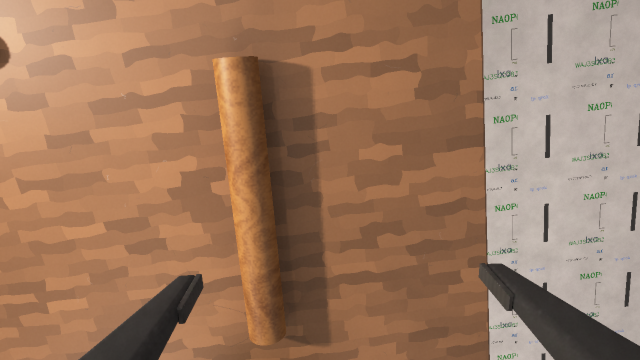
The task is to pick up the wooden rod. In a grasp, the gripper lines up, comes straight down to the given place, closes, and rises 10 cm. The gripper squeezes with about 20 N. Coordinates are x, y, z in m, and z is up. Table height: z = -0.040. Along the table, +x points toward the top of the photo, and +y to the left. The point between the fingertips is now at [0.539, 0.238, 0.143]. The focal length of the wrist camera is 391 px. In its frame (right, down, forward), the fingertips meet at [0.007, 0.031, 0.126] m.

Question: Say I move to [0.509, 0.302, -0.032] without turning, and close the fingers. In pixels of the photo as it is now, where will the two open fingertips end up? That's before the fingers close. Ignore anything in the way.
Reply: [184, 201] and [299, 197]

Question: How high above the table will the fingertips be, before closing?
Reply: 0.008 m

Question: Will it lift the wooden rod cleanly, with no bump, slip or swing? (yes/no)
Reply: yes

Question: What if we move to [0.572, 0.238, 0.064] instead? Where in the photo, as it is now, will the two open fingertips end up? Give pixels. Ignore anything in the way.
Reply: [241, 140] and [420, 133]
